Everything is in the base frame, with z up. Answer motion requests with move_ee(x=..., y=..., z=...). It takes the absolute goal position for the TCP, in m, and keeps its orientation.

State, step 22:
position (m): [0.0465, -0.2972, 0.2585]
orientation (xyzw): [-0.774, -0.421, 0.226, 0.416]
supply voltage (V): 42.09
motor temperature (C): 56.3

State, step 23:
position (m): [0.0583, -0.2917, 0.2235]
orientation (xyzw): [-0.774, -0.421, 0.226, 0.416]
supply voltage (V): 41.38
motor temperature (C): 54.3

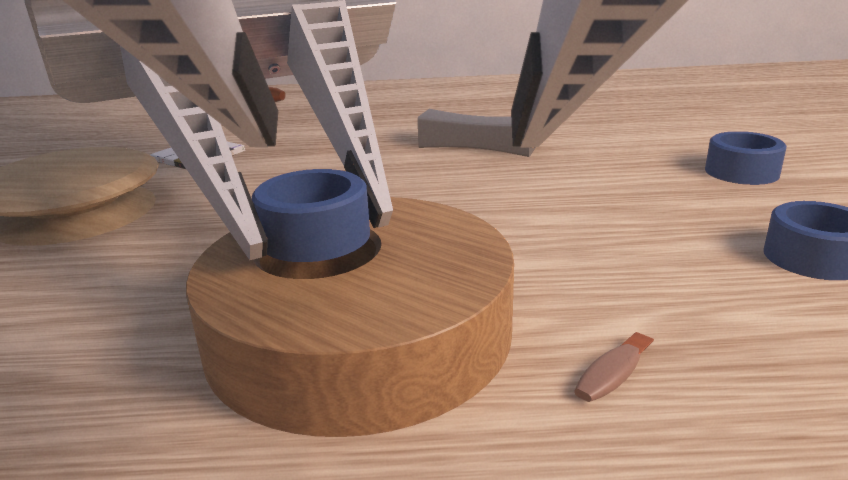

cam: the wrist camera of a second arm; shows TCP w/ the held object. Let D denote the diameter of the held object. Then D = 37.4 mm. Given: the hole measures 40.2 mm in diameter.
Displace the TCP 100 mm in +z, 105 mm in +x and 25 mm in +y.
move_ee(x=0.1633, y=-0.2667, z=0.3235)
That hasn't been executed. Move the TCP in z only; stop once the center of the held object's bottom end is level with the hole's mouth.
move_ee(x=0.0583, y=-0.2917, z=0.2182)
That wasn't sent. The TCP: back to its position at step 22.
move_ee(x=0.0465, y=-0.2972, z=0.2585)
